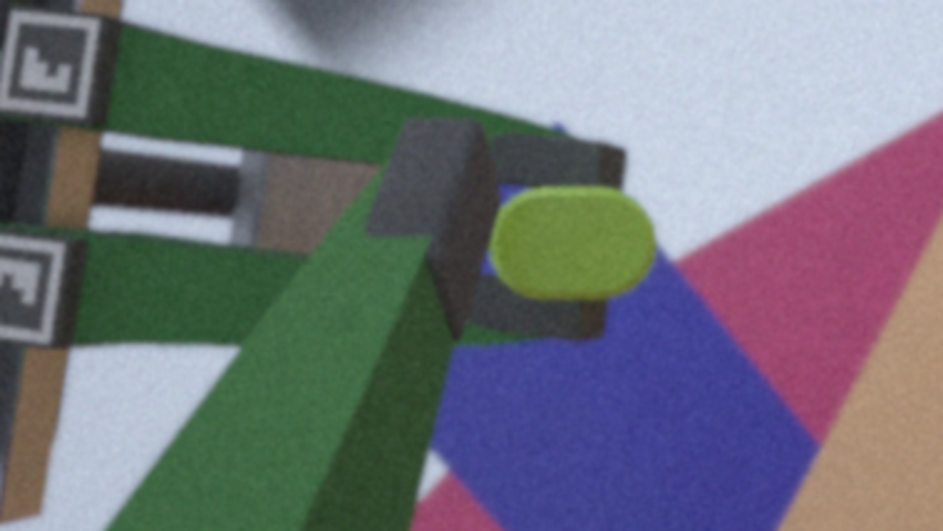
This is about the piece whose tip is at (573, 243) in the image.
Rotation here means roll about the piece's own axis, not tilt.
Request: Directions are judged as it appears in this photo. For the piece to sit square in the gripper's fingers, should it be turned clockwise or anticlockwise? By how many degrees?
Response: clockwise, 6.7°
